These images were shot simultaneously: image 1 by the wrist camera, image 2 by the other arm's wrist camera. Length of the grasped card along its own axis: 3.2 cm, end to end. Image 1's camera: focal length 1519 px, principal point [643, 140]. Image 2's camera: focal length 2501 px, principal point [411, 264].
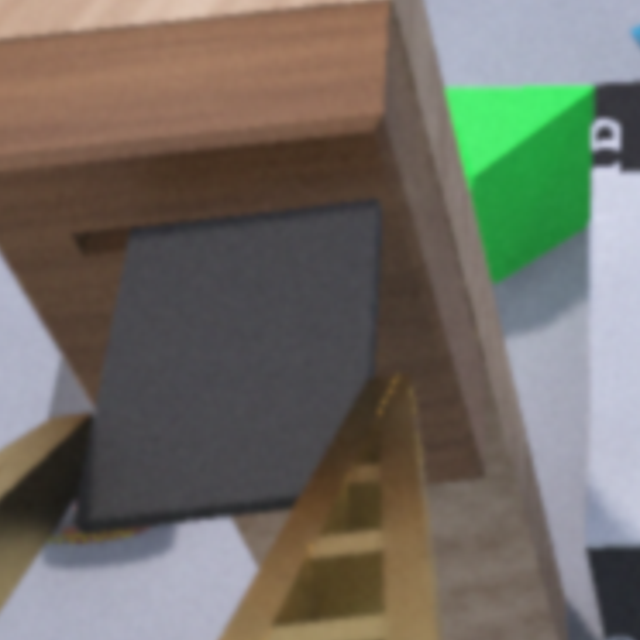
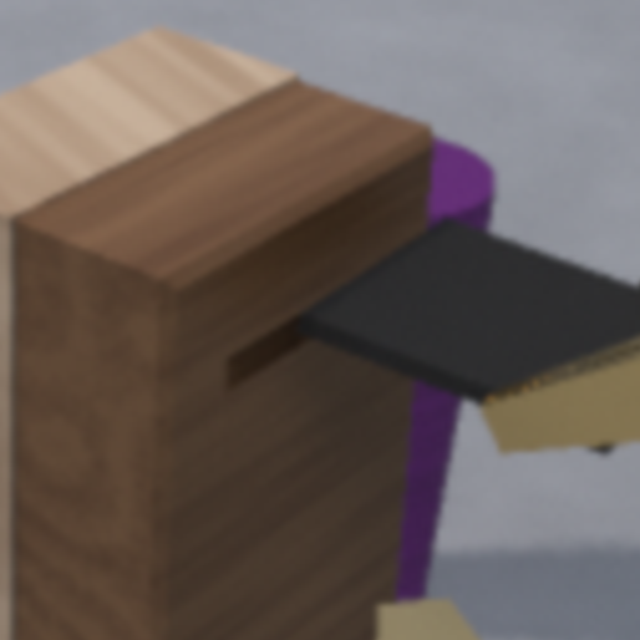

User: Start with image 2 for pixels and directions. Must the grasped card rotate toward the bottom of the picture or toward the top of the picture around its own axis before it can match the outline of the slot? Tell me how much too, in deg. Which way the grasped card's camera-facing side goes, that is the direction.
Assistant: 1° up
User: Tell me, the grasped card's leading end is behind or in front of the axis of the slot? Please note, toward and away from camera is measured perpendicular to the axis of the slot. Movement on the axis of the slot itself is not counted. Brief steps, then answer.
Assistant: Image 2: leading end at [373, 272], slot at [311, 322]
Image 1: leading end at [257, 219], slot at [204, 231]
Let g be the gap along the axis, d the offset away from image 2's camera, and s the offset downward in image 2
s ≈ -6.4 mm
In image 2 it looks 3.6 mm out along the axis: 0.87 g + 0.49 d + 0.01 s = 3.6
In image 1 it looks 4.7 mm across the axis (right is positive): 0.98 d - 0.2 s = 4.7
Solving: g = 2.2 mm, d = 3.5 mm
=> Behind
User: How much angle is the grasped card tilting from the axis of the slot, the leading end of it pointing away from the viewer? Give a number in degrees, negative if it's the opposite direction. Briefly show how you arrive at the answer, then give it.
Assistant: If it were straight, the grasped card would be seen about 62° from end-on
It's seen about 62° from end-on
Its back end leans 62 - 62 = 0°
=> 0
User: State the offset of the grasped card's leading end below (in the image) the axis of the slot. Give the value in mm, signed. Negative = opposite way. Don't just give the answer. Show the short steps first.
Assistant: Leading end at [373, 272], slot at [311, 322]
Gap along the axis ≈ 2.3 mm
Pushed straight in, it lands at [353, 264]
Its miss has a component of 69.2 px toward the top of the picture
Scale that way ≈ 10.81 px/mm
Offset = 69.2 / 10.81 = 6.4 mm
=> -6.4
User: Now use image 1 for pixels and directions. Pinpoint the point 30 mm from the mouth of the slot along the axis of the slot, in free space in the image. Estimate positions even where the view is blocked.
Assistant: [163, 497]
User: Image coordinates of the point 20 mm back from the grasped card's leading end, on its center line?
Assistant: [236, 391]
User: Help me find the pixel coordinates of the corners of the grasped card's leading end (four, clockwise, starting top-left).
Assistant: [131, 227], [378, 196], [382, 210], [138, 241]
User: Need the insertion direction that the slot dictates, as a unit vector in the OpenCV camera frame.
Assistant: [-0.08, -0.72, 0.69]
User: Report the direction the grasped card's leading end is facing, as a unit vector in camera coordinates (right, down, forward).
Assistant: [-0.08, -0.72, 0.69]
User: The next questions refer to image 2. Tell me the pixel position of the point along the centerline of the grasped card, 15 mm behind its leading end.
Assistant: [510, 324]
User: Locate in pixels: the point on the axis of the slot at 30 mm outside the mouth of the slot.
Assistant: [593, 434]
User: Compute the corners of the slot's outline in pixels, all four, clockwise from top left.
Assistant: [227, 357], [390, 257], [387, 290], [225, 393]
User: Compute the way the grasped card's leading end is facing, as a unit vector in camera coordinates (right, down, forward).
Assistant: [-0.83, -0.31, 0.46]
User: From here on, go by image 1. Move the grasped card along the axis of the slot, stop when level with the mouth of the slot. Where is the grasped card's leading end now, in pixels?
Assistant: [259, 201]
